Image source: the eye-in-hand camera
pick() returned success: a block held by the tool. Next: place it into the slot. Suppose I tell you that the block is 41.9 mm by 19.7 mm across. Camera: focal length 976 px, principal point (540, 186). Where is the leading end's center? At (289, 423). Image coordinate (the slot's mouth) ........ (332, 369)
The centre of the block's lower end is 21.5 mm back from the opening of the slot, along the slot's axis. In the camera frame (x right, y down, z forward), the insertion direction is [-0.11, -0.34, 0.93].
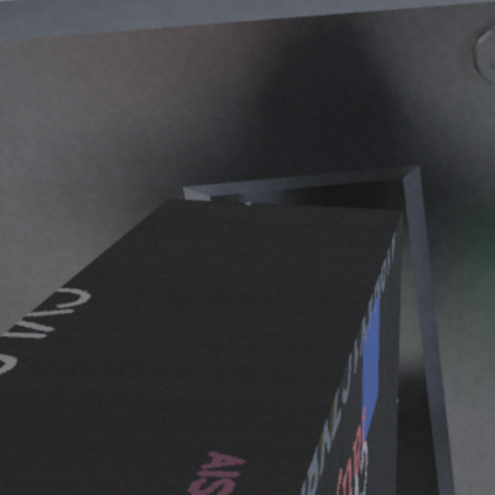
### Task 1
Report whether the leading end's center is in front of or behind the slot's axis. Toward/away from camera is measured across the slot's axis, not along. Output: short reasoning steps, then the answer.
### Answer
Leading end at (289, 423), slot at (332, 369)
Gap along the axis ≈ 21.5 mm
Pushed straight in, it lands at (313, 315)
Its miss has a component of 50.7 px toward the viewer
Scale that way ≈ 7.9 px/mm
Offset = 50.7 / 7.9 = 6.4 mm
So: in front
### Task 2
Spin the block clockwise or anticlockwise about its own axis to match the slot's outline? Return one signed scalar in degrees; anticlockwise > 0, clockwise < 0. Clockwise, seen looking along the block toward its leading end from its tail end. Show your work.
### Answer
Across its leading end, its midline runs from (185, 419) to (391, 427)
Matched to the slot, that would run from (186, 431) to (391, 416)
So it's rolled about 7° clockwise
So: 7
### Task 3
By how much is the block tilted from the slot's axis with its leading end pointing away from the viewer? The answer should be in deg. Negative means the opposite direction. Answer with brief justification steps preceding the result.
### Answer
If it were straight, the block would be seen about 34° from end-on
It's seen about 31° from end-on
Its tail end leans 34 - 31 = 3° toward the viewer, so its leading end points away from the viewer
So: 3
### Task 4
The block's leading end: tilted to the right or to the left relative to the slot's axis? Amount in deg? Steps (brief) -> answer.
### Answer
Leading end at (289, 423)
10 mm back along its center line: (262, 485)
If it were straight, that would be at (273, 493)
The difference has a component of 12.5 px to the left
At about 12.63 px/mm, that's 12.5 / 12.63 = 1.0 mm
Its tail end leans asin(1.0 / 10) = 6° that way, so its leading end points to the right
So: 6 deg right
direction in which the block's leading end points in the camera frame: [-0.03, -0.26, 0.96]
